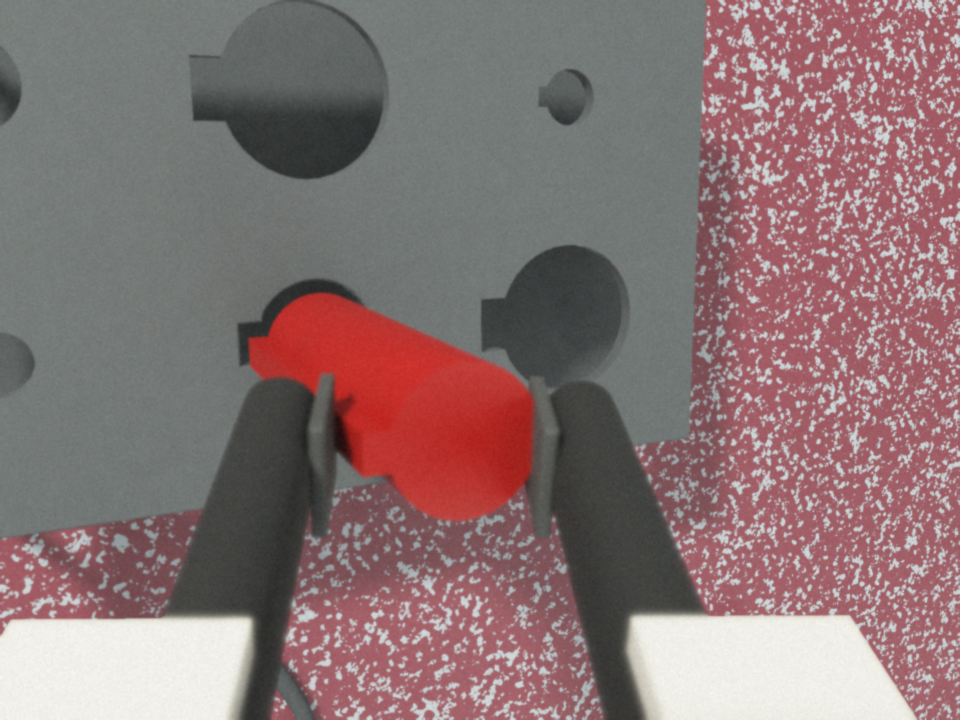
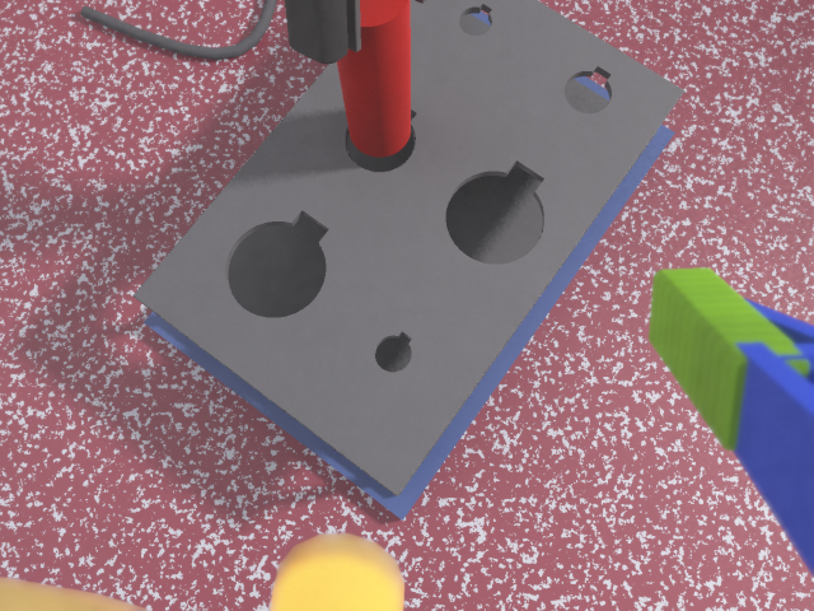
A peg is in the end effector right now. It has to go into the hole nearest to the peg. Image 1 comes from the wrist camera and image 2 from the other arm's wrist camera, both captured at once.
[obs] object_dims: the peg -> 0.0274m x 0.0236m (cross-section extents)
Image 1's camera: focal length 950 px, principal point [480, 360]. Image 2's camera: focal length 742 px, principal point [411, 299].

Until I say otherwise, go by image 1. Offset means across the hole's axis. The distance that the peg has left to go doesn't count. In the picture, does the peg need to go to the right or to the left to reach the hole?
It needs to go to the right.
